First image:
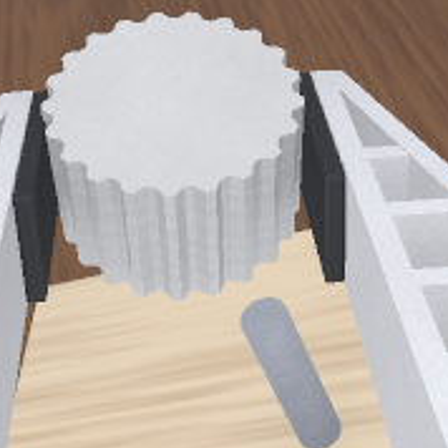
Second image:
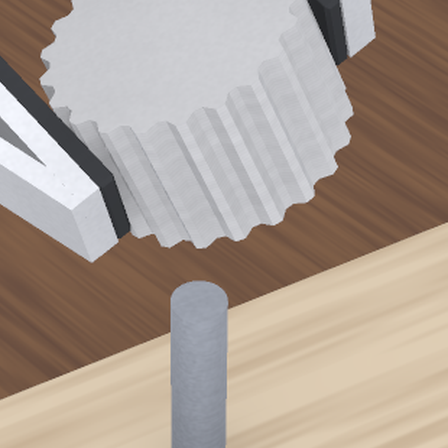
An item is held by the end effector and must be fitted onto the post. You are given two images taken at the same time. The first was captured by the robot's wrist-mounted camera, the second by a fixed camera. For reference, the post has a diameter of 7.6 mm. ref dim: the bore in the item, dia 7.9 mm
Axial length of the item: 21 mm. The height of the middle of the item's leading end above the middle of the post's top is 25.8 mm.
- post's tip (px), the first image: (263,316)
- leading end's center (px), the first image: (179,202)
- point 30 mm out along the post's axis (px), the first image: (194,175)
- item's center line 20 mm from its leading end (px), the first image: (172,101)
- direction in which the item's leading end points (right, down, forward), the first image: [0.06, 0.68, 0.73]
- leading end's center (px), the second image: (226,146)
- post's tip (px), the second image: (199,301)
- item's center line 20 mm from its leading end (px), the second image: (170,35)
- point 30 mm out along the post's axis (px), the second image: (200,131)
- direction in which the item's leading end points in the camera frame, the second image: [0.33, 0.68, 0.65]
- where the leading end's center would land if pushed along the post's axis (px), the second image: (224,291)
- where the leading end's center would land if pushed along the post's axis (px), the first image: (239,321)
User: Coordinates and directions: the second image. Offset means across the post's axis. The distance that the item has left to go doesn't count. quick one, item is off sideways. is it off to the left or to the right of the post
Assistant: to the right
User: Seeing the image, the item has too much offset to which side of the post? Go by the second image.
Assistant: The right
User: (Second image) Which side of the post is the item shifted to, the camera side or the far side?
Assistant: The far side, 1.9 mm.
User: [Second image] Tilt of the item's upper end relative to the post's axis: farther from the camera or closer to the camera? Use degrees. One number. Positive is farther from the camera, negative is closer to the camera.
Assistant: -3
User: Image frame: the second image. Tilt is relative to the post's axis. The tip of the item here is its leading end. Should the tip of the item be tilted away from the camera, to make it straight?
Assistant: No
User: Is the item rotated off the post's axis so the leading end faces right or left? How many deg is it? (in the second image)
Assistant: right, 20 degrees
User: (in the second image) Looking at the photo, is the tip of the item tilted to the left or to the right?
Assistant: To the right.
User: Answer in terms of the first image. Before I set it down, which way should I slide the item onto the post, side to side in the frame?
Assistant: Right
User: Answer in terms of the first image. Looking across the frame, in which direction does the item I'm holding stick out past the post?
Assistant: To the left.
